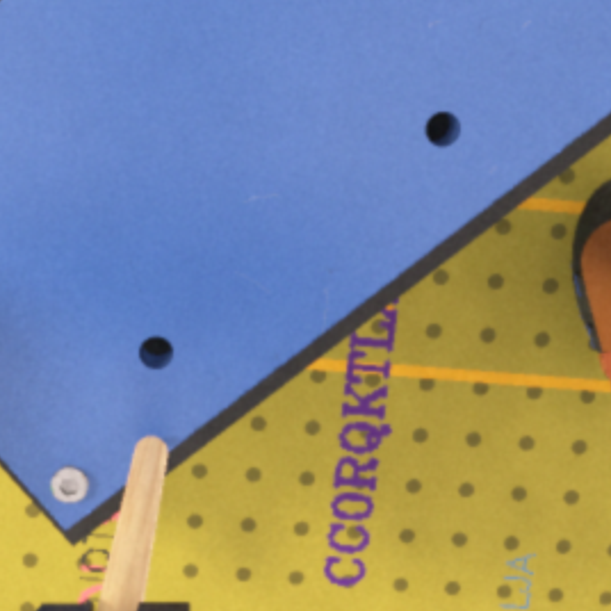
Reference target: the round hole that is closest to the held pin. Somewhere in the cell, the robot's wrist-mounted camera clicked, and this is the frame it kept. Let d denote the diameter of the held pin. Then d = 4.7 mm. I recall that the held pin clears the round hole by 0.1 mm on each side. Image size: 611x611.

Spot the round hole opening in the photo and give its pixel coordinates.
(156, 352)

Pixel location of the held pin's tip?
(151, 452)

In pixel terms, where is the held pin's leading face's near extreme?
(152, 436)

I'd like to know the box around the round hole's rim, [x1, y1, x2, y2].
[138, 336, 173, 369]

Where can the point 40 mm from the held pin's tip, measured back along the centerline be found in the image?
(126, 577)

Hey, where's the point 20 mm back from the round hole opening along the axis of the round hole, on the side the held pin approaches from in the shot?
(151, 396)

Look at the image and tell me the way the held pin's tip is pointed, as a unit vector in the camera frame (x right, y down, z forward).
[0.00, -0.23, 0.97]

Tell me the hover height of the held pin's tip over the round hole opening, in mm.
2.6 mm

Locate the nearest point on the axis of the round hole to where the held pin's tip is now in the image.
(155, 358)

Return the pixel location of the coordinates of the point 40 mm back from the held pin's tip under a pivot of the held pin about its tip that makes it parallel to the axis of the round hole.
(140, 578)

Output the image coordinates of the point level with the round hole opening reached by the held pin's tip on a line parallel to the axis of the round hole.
(151, 445)

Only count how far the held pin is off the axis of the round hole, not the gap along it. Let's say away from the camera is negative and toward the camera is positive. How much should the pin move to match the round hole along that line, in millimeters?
+14.1 mm

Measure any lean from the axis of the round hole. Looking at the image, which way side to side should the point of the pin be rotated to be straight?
Left
